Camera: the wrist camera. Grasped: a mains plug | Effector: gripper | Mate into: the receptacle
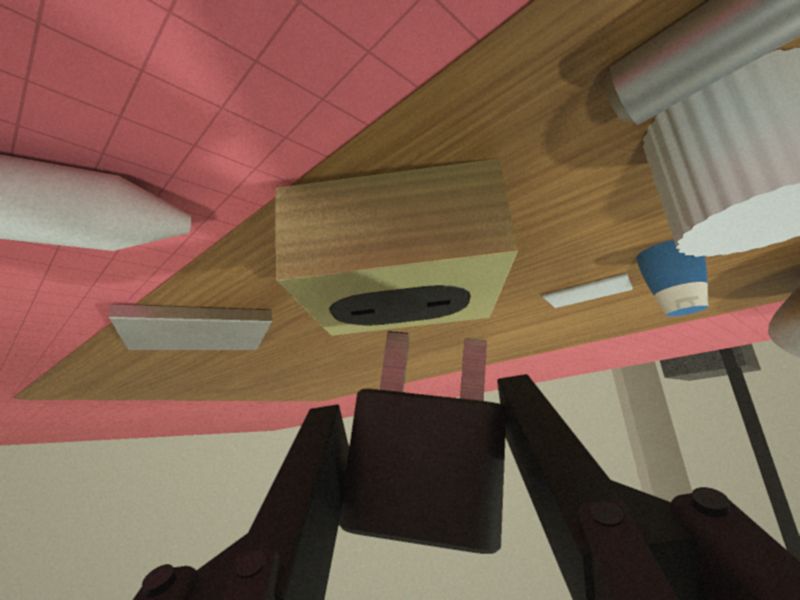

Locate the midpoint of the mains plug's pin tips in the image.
(436, 336)
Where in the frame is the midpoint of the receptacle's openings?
(400, 307)
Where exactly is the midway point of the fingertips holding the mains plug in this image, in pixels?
(422, 420)
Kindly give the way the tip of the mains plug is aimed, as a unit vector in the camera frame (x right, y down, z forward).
[0.12, -0.95, 0.30]
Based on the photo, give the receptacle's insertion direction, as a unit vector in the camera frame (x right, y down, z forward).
[-0.10, -0.94, 0.32]
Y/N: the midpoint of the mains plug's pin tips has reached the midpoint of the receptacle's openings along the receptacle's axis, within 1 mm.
No
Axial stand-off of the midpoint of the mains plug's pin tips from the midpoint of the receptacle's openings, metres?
0.009 m
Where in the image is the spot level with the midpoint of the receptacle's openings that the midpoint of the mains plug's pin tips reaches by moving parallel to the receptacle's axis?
(432, 307)
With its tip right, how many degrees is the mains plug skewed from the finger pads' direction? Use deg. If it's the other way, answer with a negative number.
15
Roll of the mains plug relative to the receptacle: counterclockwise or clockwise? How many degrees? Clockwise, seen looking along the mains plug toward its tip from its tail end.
1° counterclockwise
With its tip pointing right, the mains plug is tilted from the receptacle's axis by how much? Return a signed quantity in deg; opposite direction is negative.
12
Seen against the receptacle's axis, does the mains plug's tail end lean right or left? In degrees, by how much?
12° left
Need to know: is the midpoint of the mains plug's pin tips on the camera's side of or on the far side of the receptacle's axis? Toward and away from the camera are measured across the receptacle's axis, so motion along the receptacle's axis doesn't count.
Far side
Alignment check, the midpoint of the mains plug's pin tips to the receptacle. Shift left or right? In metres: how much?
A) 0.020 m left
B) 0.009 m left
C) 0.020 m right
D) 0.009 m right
B
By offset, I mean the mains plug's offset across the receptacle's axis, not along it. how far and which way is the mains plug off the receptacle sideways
9 mm right
